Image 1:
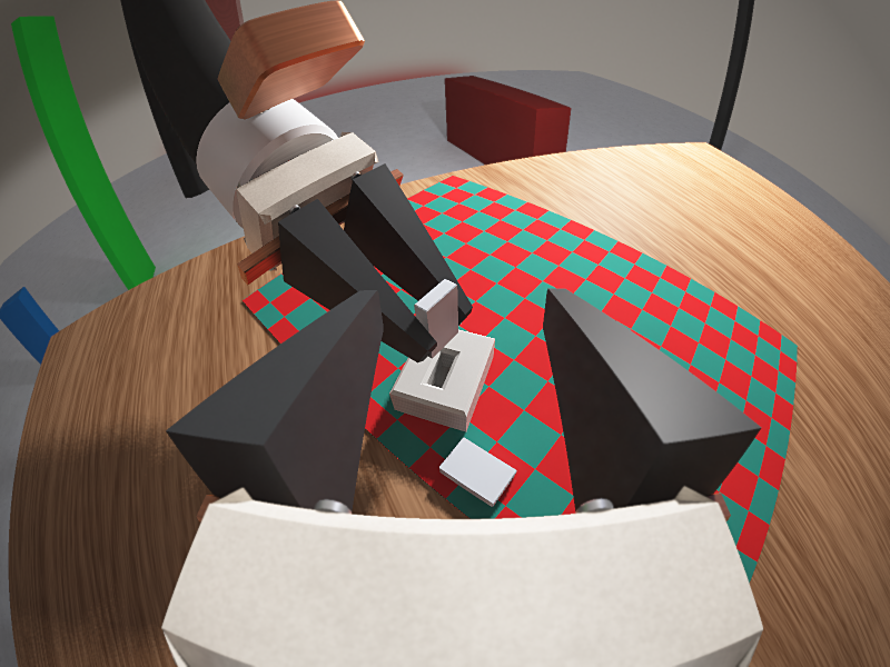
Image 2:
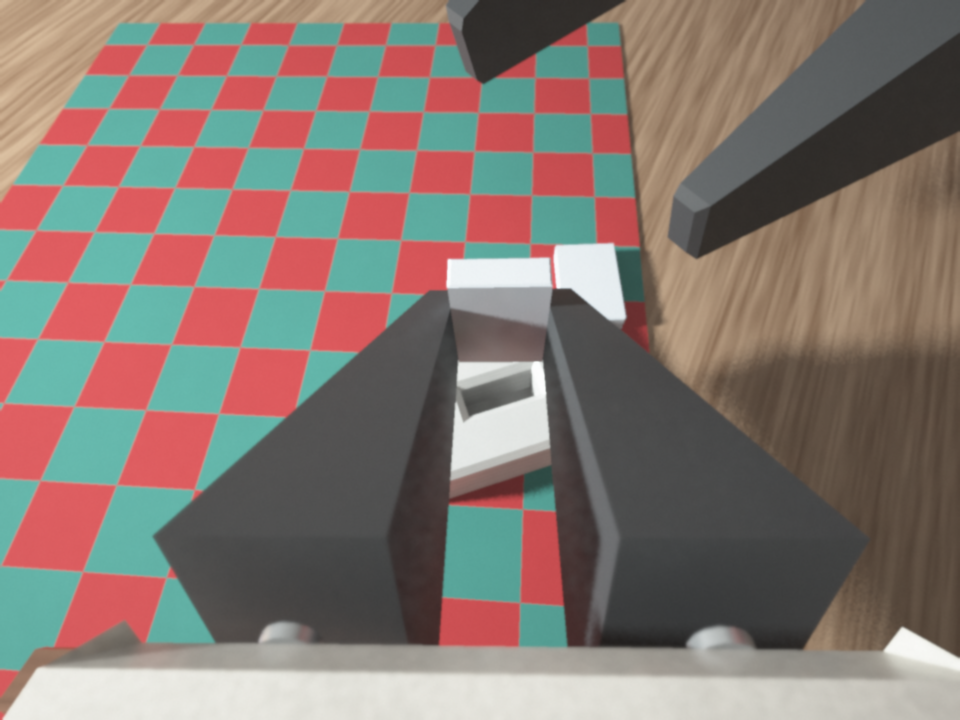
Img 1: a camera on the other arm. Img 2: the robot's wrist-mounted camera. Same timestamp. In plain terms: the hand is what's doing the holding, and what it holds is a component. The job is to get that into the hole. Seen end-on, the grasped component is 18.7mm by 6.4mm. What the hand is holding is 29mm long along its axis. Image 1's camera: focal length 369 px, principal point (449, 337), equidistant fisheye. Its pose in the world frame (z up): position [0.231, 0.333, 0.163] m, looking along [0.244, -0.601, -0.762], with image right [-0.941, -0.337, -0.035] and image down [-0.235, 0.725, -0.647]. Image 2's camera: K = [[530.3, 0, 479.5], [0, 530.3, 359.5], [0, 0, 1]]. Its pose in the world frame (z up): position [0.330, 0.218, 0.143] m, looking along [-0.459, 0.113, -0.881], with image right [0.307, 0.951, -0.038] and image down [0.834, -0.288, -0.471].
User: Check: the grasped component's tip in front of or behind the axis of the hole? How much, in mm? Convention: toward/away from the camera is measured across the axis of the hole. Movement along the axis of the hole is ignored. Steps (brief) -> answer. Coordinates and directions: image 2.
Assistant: Image 2: tip at (500, 350), hole at (500, 389)
Image 1: tip at (440, 342), hole at (441, 367)
Let g be the gap along the axis, d the offset away from image 2's camera, and s the offset to the right in image 2
s ≈ -0.1 mm
In image 2 it looks 8.7 mm out along the axis: 0.42 g + 0.91 d = 8.7
In image 1 it looks 11.0 mm out along the axis: 0.59 g - 0.55 d - 0.59 s = 11.0
Solving: g = 19.2 mm, d = 0.7 mm
Answer: 0.7 mm behind
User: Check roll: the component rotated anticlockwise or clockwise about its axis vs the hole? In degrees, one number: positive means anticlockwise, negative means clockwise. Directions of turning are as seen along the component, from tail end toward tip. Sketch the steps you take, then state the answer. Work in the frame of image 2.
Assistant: Across its tip, its midline runs from (459, 351) to (541, 350)
Matched to the hole, that would run from (461, 362) to (538, 339)
So it's rolled about 18° clockwise
Answer: -18
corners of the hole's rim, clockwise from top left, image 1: (440, 349), (455, 353), (441, 386), (426, 381)
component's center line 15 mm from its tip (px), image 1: (438, 319)
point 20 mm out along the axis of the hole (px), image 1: (438, 341)
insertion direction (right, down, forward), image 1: [0.04, 0.65, 0.76]
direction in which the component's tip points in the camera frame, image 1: [0.04, 0.65, 0.76]
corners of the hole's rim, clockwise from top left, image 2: (459, 387), (532, 365), (542, 390), (468, 413)
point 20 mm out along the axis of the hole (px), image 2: (500, 351)
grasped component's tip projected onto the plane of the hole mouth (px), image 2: (500, 386)
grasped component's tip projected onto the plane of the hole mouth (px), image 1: (442, 367)
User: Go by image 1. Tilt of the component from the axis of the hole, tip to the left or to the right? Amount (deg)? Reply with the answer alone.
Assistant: 0°
